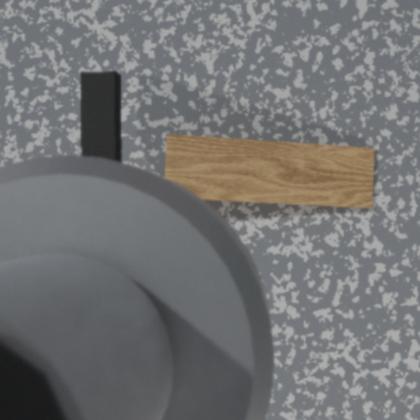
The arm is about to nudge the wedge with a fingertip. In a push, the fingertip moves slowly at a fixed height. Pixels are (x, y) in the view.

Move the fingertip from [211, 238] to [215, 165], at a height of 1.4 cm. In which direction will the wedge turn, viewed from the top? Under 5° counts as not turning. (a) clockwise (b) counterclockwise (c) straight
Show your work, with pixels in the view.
In the view, it goes mostly up.
The center of mass is at [245, 171].
The push's line passes left of the center of mass.
Pushing up, left of the center of mass, turns it clockwise.
Answer: a
